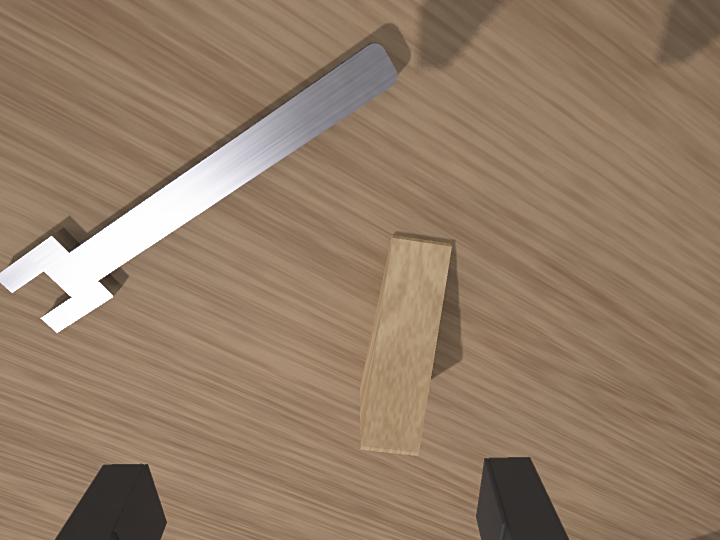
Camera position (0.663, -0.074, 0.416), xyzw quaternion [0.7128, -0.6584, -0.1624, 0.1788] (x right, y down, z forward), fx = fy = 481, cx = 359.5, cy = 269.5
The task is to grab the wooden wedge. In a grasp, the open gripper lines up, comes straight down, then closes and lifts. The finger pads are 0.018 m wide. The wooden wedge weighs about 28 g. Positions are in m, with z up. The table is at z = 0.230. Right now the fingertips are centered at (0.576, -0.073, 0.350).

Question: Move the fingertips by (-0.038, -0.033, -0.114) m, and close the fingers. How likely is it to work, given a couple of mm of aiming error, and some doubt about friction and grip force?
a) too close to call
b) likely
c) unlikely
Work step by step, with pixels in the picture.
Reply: Open fingertips: (332, 332) and (478, 329)
Their height above the table: 0.006 m
Way in: clear.
The fingers overlap it by 0.020 m from their tips.
Width at the pads: 0.028 m
Once gripped, the pads press on it head-on.
Weight: about 28 g
Center of mass: (398, 360), 0.011 m horizontally from the middle of where it's gripped
The pads can hold that.
Answer: b

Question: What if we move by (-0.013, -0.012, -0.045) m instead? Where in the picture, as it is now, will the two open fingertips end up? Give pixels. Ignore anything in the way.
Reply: (257, 394) and (476, 390)
